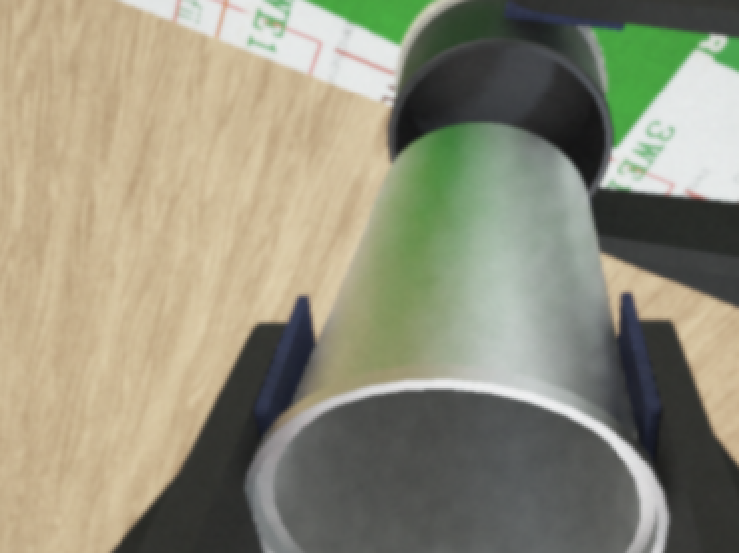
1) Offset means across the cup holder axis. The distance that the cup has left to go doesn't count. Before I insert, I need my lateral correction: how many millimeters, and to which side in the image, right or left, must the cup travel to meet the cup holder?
2.7 mm, right
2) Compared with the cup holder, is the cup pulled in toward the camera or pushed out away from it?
Pushed out
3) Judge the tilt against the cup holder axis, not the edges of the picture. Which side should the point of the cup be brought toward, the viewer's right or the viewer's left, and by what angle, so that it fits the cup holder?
The viewer's left, 2°
